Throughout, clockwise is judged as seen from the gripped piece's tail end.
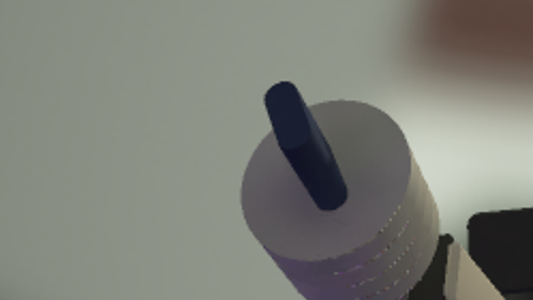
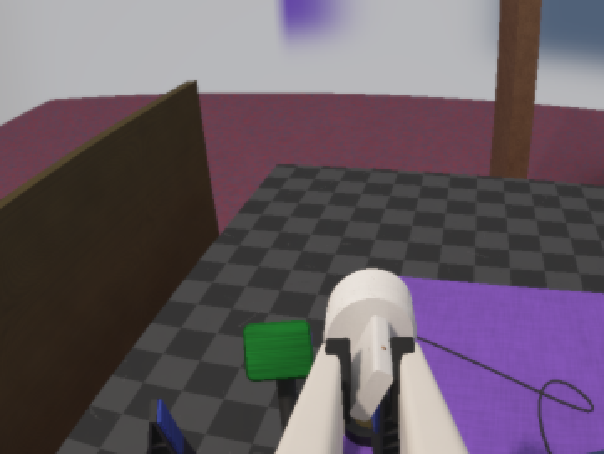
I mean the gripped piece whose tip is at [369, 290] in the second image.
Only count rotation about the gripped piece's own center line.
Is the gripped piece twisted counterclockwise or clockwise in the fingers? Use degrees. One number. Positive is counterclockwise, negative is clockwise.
-25.9
